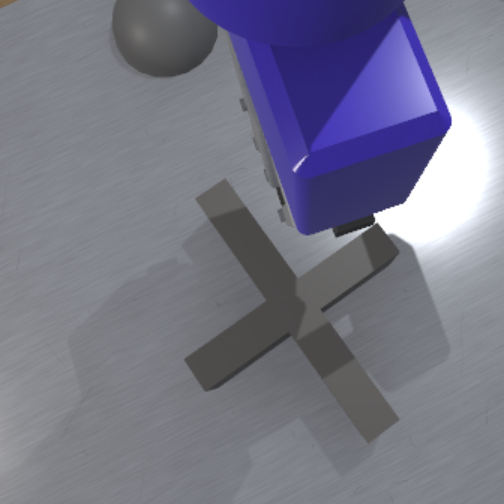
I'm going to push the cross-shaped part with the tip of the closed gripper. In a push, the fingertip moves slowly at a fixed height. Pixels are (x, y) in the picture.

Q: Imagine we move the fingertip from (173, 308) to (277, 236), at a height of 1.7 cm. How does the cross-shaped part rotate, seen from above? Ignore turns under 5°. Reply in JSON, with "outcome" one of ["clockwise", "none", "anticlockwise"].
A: {"outcome": "clockwise"}
